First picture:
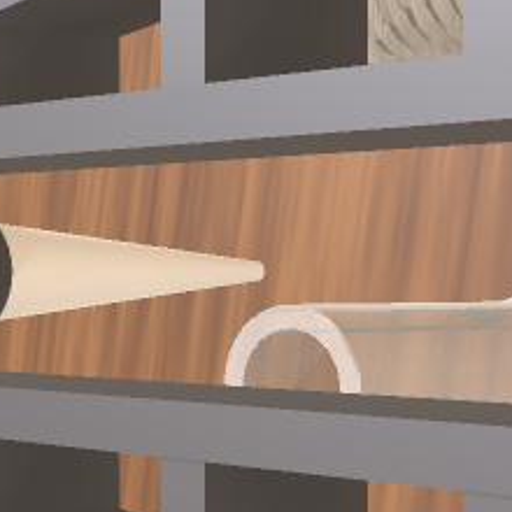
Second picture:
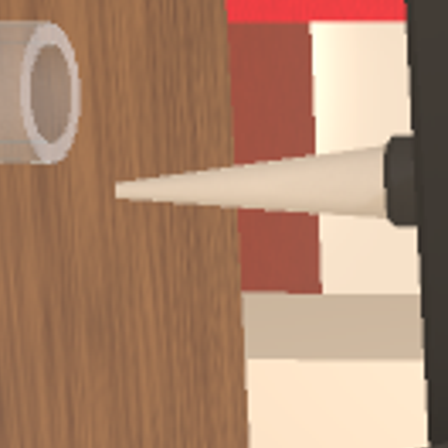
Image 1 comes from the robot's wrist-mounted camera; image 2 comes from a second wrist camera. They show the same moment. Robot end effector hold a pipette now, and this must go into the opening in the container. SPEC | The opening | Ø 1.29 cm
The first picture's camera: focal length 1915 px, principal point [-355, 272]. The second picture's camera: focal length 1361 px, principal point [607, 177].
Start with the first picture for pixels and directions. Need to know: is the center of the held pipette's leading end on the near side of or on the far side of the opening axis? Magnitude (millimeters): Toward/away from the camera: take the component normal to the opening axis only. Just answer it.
near side, 3 mm
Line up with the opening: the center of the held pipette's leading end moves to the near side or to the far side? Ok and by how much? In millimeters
far side, 3 mm
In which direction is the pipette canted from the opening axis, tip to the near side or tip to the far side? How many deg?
near side, 6°
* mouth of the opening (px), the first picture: [290, 388]
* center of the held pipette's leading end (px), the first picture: [257, 271]
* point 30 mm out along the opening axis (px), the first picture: [87, 397]
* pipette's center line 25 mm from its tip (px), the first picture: [66, 271]
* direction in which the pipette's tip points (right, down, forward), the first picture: [0.90, 0.00, 0.44]
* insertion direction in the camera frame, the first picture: [0.85, 0.00, 0.53]
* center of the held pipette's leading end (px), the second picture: [116, 190]
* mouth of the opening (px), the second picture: [51, 93]
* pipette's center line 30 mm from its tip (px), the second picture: [346, 183]
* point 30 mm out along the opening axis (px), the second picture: [281, 94]
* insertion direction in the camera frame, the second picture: [-1.00, -0.01, 0.02]
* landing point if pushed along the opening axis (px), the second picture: [59, 190]
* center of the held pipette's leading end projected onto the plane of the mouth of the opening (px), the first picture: [306, 271]
